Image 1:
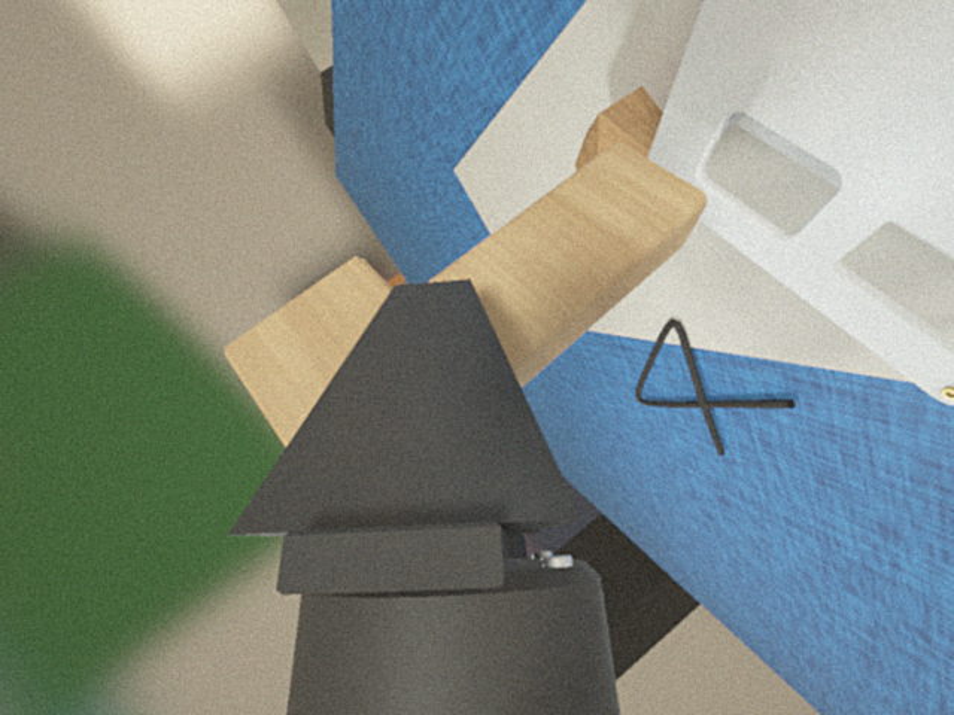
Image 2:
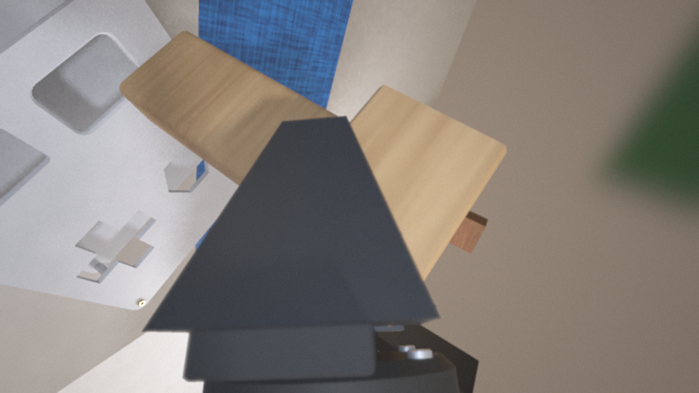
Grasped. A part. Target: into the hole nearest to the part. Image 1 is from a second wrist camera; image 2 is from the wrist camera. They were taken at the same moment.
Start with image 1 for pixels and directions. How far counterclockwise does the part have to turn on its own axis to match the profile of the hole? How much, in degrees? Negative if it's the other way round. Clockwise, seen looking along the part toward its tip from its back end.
-1.7
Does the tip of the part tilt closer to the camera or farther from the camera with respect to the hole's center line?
farther
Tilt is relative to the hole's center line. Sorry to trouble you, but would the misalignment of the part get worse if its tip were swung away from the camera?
Yes
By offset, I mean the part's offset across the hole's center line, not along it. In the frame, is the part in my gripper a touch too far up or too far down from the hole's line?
up
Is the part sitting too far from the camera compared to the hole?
Yes
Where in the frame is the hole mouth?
(758, 178)
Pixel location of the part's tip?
(646, 198)
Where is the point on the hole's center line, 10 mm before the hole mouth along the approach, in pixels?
(734, 196)
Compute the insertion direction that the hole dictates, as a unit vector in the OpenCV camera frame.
[0.80, -0.59, 0.12]
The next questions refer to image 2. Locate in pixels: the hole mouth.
(95, 85)
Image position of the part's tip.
(170, 78)
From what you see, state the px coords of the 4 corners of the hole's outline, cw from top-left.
(26, 93), (106, 29), (148, 79), (85, 136)
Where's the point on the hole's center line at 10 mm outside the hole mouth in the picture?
(110, 93)
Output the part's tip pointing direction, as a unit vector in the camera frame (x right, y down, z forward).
[-0.80, -0.52, 0.30]
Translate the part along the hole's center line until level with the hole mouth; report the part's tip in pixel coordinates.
(126, 57)
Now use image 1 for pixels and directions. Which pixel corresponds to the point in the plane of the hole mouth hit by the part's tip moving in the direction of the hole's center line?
(713, 149)
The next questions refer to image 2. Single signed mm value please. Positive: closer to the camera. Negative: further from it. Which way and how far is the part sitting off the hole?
-5.5
